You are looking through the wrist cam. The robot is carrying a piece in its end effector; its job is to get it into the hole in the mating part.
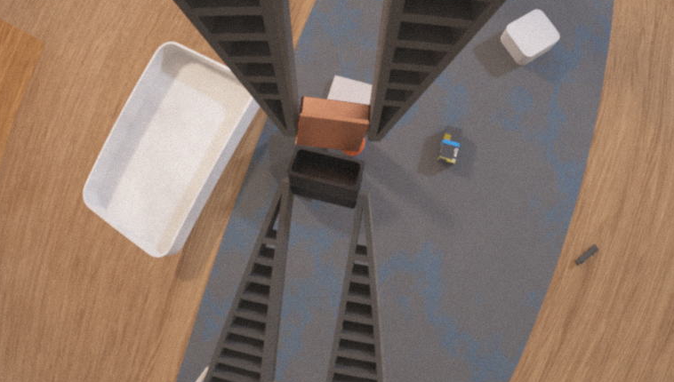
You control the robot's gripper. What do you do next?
Tilt the piece's tail end 8 degrees left, pivoting on its leading end. Turn it 11 degrees clockwise, as seen from its tail end. Shift the piece 5 mm towards the camera. Then guide it straight in.
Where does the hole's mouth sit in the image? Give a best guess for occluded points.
[326, 167]
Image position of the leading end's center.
[327, 140]
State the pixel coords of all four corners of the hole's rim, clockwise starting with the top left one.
[298, 148], [361, 163], [355, 187], [290, 171]
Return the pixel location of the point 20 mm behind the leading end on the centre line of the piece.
[335, 112]
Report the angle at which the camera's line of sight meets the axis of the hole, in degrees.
24 degrees
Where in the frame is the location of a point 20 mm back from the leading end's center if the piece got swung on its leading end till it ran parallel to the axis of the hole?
[327, 112]
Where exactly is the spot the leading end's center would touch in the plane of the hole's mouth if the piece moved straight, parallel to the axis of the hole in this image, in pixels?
[328, 155]
